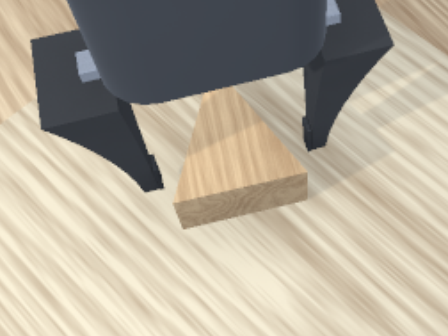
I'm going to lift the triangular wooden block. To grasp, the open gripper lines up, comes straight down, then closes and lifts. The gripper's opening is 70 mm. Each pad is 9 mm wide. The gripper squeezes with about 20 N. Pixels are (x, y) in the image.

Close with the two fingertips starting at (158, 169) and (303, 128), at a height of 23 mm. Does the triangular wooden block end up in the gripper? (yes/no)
yes
